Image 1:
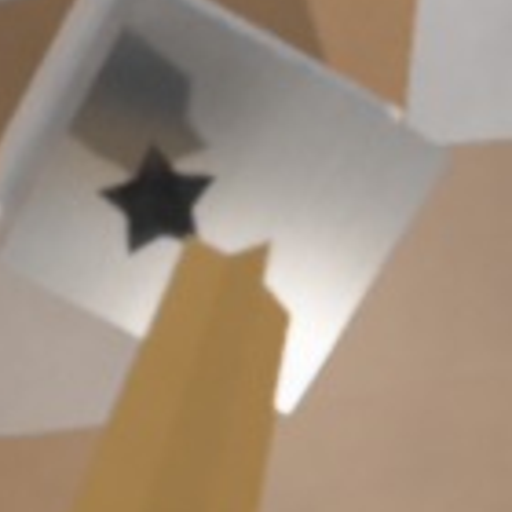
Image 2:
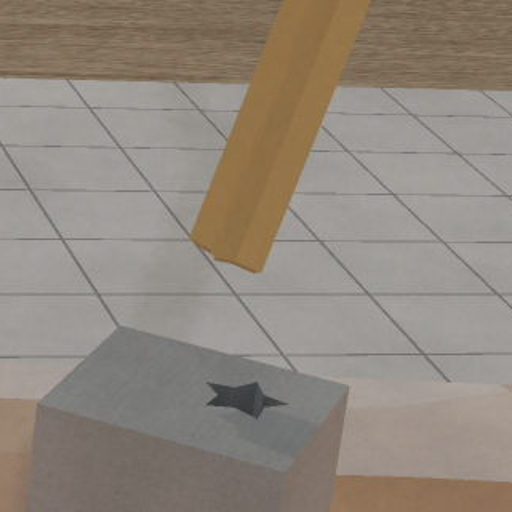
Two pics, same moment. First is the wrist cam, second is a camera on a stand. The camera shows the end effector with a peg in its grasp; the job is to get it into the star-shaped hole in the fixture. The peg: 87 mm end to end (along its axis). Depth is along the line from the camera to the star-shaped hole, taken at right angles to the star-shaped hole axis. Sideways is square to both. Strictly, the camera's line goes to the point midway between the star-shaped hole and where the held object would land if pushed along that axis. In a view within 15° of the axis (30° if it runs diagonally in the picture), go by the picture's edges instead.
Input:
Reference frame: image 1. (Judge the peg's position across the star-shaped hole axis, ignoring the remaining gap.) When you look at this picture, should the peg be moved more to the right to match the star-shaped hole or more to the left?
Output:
left
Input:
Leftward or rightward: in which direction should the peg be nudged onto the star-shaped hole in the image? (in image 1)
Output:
Leftward
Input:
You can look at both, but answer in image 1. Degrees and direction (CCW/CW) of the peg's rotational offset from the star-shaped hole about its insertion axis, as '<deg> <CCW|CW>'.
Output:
29 CCW
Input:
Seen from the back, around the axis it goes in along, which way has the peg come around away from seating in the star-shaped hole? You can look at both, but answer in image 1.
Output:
Counterclockwise
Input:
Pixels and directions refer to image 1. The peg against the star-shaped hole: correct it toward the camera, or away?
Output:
toward the camera
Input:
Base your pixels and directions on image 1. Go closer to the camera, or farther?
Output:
Closer.
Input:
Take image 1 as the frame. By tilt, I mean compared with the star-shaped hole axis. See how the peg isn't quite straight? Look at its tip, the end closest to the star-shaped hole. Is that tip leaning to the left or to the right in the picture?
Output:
Right
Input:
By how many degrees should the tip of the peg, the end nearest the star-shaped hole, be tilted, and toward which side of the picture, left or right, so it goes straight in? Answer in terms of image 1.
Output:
16° to the left
